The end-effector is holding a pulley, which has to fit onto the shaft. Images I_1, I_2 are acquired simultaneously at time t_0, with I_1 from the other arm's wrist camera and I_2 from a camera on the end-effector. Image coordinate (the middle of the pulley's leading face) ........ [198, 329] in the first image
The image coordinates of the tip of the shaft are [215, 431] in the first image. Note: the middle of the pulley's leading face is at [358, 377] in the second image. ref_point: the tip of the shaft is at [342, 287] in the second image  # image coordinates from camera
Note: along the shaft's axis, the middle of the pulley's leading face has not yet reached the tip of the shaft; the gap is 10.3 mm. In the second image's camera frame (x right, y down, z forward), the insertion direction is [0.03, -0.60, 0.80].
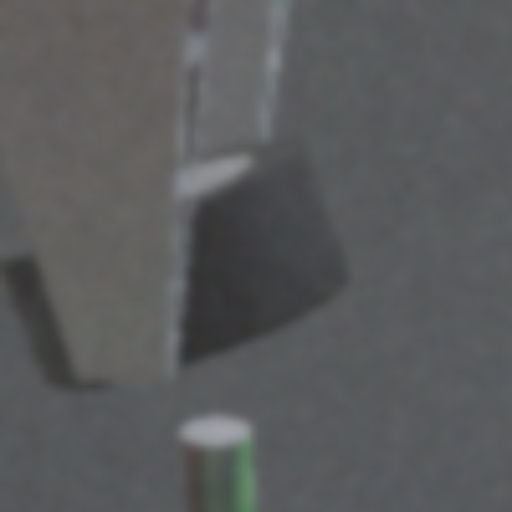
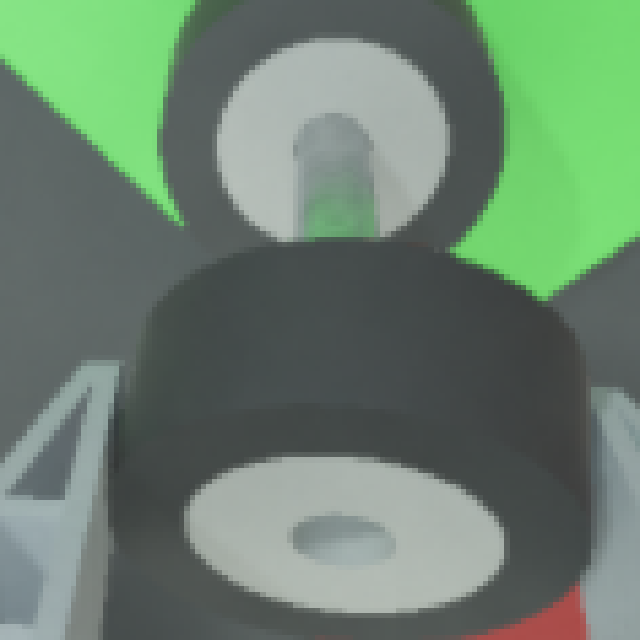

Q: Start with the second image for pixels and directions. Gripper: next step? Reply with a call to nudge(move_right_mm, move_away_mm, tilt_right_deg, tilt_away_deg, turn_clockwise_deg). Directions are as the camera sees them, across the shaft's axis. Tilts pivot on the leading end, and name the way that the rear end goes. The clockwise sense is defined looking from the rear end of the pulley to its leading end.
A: nudge(-0.6, -1.0, 8, -19, 0)
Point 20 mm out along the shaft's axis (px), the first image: [205, 224]
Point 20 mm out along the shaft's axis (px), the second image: [354, 455]
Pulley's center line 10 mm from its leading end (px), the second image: [346, 504]
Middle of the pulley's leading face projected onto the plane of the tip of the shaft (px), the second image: [351, 298]
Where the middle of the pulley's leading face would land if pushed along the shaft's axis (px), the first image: [204, 434]
